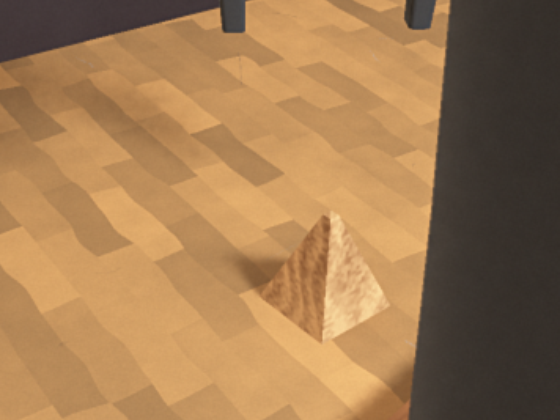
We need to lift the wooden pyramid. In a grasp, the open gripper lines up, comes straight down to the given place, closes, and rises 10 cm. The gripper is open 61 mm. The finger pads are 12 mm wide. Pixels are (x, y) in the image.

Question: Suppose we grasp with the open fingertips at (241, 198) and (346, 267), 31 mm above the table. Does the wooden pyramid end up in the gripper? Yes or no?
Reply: Yes
